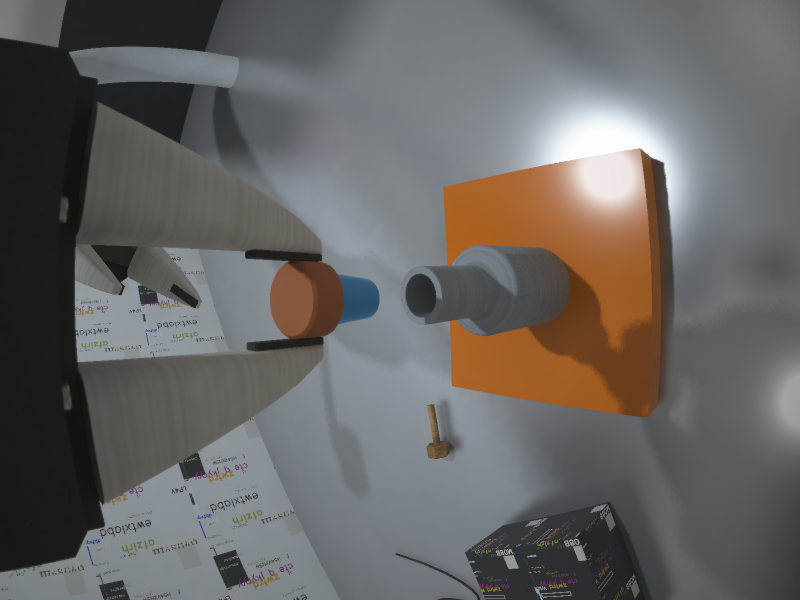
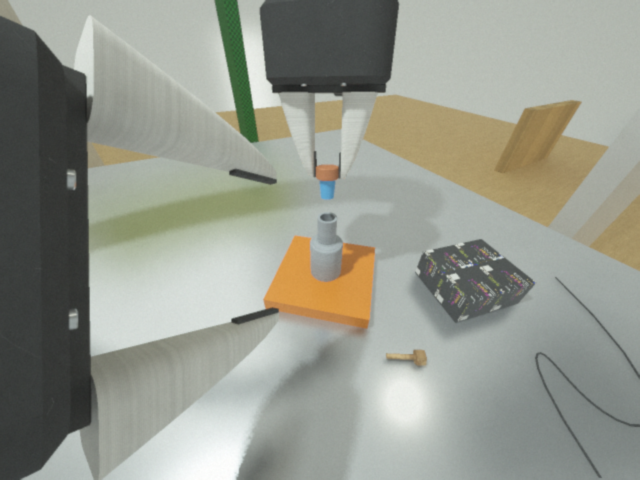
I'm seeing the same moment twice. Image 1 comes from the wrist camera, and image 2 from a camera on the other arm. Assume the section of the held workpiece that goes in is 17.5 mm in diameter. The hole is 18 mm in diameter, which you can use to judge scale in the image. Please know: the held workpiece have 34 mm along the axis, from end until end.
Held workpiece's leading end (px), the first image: [364, 298]
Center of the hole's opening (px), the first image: [420, 295]
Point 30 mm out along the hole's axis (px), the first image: [360, 300]
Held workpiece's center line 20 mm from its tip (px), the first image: [323, 299]
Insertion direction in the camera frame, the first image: [0.74, -0.06, 0.67]
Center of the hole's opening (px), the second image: [327, 217]
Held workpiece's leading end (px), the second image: [327, 197]
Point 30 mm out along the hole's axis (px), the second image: [328, 195]
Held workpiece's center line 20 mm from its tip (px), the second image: [327, 179]
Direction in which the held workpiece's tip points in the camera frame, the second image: [0.00, 0.87, 0.50]
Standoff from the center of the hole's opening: 28 mm
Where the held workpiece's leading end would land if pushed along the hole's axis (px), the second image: [326, 217]
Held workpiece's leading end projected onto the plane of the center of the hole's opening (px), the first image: [418, 294]

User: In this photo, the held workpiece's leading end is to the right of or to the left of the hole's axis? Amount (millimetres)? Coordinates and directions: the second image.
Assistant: Left, 1 mm

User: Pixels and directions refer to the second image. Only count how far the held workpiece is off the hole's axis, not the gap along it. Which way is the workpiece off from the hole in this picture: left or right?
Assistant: left

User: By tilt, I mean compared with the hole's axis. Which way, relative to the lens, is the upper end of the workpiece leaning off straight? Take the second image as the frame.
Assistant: Away from the lens

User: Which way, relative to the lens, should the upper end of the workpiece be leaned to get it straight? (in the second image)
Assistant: Toward the lens

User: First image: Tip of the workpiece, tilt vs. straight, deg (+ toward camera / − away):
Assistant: -10°

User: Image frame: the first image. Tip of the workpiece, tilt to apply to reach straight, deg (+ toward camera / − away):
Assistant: 10°
